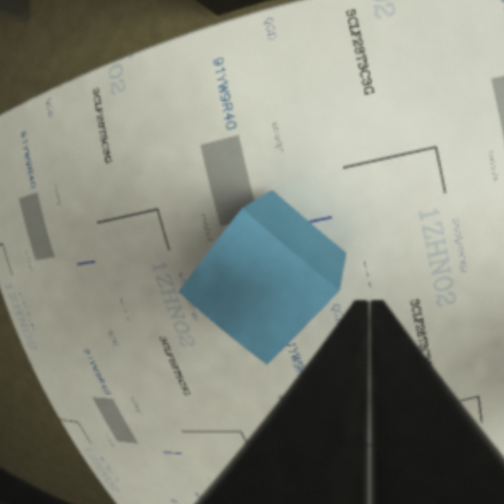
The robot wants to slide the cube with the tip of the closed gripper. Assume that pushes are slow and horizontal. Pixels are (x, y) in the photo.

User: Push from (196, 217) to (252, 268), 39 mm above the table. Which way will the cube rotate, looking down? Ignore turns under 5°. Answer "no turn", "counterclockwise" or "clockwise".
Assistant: no turn
